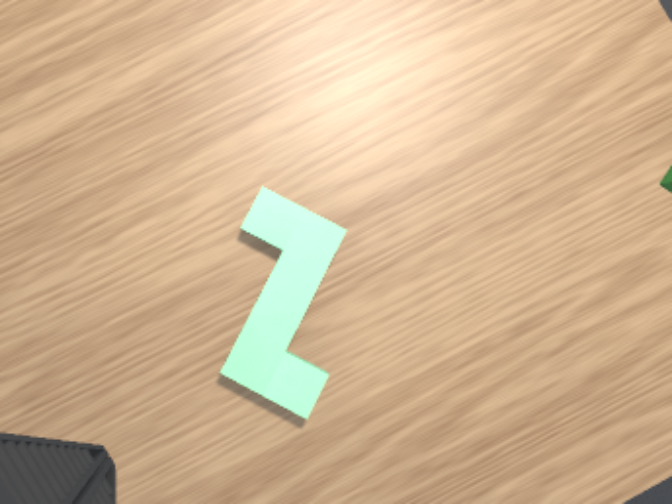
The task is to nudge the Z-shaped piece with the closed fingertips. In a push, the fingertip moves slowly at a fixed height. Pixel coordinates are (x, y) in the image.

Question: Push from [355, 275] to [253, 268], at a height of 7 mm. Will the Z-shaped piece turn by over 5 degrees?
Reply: Yes.
